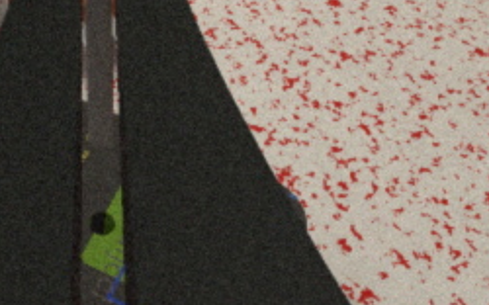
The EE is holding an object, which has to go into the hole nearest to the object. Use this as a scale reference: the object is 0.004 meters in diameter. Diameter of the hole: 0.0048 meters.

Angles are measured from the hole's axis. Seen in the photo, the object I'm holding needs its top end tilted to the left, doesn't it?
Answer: No
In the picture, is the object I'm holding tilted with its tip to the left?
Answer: No
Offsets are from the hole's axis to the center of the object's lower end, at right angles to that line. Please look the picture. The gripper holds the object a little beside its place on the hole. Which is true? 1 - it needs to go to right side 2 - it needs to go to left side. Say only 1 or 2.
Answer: 1
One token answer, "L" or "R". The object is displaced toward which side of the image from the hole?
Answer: L
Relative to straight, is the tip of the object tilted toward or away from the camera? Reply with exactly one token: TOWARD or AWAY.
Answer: TOWARD
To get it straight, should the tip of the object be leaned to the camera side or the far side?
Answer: Lean it 2° to the far side.
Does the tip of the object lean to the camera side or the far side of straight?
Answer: It leans to the camera side, by 2°.
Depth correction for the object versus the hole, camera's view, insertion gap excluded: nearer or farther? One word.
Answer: farther
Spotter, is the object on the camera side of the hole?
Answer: Yes
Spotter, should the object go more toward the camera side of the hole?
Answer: No
